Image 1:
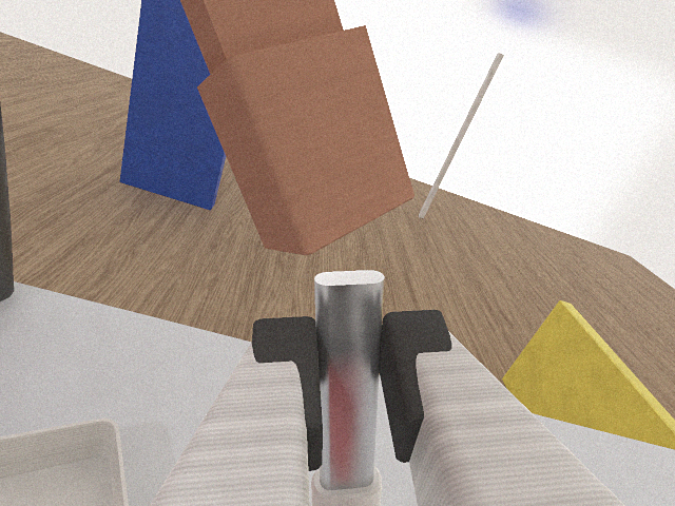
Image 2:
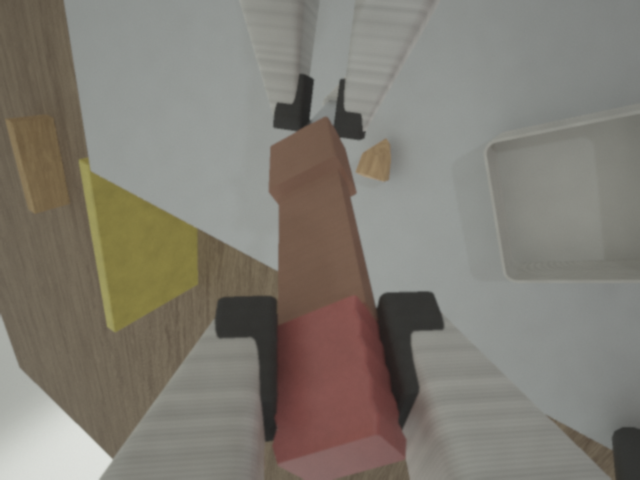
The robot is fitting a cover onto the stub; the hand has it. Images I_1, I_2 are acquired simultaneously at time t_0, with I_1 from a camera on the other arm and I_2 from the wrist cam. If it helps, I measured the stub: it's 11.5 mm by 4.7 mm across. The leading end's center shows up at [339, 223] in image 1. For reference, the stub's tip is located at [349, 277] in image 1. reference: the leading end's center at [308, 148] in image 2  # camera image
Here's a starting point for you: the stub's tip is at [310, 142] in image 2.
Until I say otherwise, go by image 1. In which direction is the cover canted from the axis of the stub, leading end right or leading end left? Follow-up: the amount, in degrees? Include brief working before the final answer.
Leading end at [339, 223]
20 mm back along its center line: [291, 86]
If it were straight, that would be at [340, 77]
The difference has a component of 49.9 px left
At about 7.61 px/mm, that's 49.9 / 7.61 = 6.6 mm
Its back end leans asin(6.6 / 20) = 19° that way, so its leading end points right
=> 19° right
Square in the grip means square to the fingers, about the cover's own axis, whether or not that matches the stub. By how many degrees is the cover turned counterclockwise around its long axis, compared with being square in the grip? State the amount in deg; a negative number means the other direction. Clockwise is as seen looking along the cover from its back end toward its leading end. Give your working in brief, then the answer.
Across its leading end, its midline runs from [282, 252] to [388, 197]
Square in the fingers, that would run from [275, 245] to [404, 200]
So it's rolled about 31° counterclockwise
=> 31
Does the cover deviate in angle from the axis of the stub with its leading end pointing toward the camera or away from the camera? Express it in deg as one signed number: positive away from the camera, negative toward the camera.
-6
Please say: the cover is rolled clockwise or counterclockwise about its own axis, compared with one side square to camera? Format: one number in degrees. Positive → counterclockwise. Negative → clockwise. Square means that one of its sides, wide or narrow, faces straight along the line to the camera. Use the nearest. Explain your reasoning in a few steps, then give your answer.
Across its leading end, its midline runs from [282, 252] to [388, 197]
Square to the camera, that would run from [275, 245] to [404, 200]
So it's rolled about 31° counterclockwise
=> 31
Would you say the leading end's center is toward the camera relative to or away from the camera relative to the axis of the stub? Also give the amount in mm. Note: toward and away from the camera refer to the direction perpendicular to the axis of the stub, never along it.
1.9 mm toward
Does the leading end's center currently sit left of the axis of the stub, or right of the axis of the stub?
Left
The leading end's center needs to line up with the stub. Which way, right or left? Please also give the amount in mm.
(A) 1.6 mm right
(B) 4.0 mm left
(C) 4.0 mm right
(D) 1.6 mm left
A
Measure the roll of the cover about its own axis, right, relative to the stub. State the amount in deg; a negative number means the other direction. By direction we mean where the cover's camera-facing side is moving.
31
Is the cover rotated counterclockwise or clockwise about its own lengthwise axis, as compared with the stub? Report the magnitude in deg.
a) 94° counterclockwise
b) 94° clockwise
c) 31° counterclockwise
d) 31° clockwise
c
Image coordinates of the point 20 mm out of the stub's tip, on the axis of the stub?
[351, 153]
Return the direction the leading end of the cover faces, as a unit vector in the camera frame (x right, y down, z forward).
[0.32, 0.90, 0.30]
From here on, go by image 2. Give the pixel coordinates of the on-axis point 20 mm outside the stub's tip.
[293, 164]
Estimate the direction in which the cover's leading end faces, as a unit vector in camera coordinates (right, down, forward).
[-0.08, -0.66, 0.75]
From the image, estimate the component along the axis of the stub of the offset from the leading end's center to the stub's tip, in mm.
10.1
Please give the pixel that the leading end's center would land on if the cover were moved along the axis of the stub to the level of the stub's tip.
[316, 137]
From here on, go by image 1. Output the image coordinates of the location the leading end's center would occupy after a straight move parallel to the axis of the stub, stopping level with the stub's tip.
[339, 283]
